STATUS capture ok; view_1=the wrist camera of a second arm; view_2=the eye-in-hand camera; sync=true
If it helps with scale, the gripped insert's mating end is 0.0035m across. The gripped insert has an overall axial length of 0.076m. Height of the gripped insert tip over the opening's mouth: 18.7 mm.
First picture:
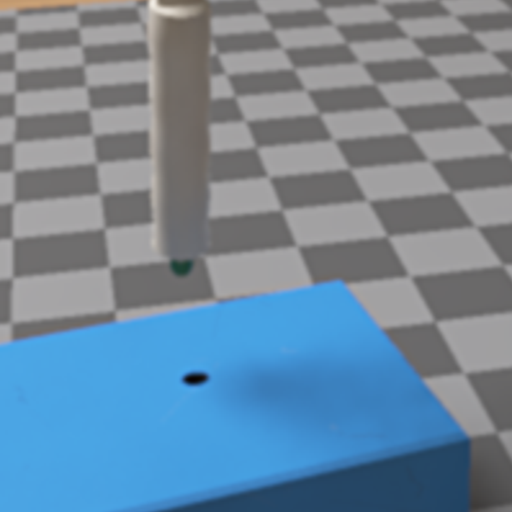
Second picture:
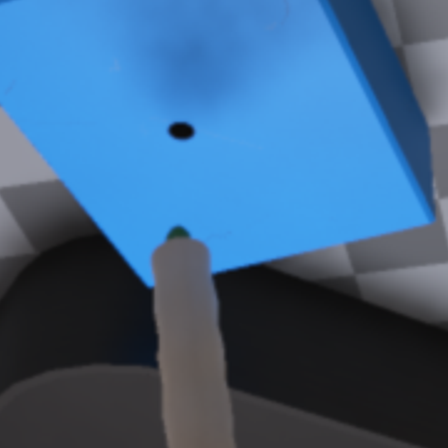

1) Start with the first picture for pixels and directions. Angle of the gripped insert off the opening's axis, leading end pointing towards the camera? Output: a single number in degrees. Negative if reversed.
-11
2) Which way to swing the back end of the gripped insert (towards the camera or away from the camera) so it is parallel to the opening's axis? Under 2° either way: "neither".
Away
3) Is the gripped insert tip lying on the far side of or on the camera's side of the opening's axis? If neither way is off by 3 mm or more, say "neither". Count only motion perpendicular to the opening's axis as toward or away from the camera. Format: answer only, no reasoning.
neither
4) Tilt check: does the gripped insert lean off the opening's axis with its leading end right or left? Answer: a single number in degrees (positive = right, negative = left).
-3
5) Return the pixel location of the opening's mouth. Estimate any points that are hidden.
(195, 378)
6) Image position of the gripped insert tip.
(181, 271)
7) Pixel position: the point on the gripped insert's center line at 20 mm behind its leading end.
(180, 155)
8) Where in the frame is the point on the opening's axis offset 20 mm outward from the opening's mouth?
(186, 260)
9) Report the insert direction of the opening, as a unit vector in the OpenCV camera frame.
[0.02, 0.91, 0.41]
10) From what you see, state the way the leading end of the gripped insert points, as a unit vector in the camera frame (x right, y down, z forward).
[-0.07, 0.82, 0.56]
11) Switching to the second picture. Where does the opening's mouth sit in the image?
(181, 131)
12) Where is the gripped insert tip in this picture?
(177, 231)
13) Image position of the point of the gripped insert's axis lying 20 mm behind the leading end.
(190, 343)
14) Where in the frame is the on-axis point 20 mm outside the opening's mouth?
(168, 236)
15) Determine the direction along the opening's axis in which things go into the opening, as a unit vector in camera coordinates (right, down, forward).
[0.00, -0.72, 0.69]
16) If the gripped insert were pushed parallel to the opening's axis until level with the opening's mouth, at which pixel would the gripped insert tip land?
(189, 134)
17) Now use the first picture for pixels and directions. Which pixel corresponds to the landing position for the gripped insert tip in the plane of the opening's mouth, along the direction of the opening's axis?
(190, 382)
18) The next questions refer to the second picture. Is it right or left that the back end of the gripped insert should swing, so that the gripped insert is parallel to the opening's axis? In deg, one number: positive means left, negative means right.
9
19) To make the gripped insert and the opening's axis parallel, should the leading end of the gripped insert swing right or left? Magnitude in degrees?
9° right
